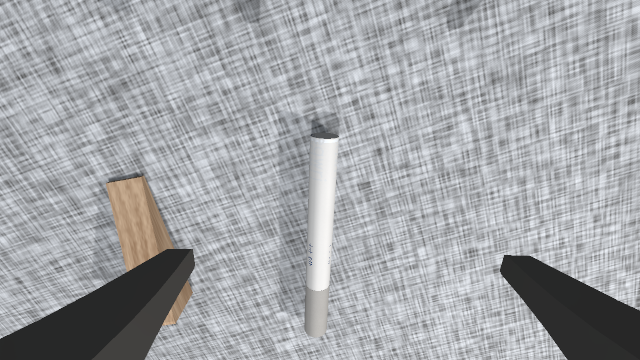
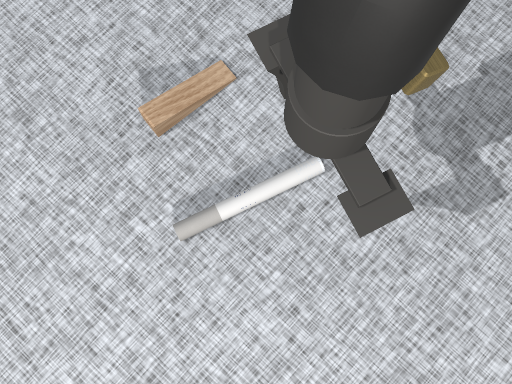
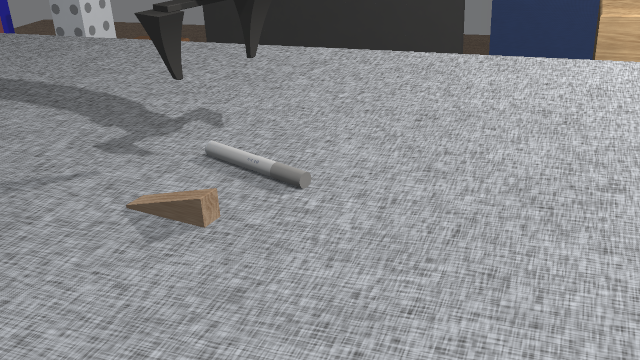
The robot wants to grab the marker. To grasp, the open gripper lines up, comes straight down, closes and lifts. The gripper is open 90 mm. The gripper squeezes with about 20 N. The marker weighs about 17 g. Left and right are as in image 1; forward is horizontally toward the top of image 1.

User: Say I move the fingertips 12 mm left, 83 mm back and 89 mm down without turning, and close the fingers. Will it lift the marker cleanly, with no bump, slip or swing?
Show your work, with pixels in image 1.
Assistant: Open fingertips: (247, 283) and (381, 285)
Their height above the table: 9 mm
Way in: clear.
The fingers overlap it by 7 mm from their tips.
Width at the pads: 15 mm
Once gripped, the pads press on it about 5° from head-on.
Weight: about 17 g
Center of mass: (319, 244), 30 mm horizontally from the middle of where it's gripped
The pads can hold that.
Answer: Yes
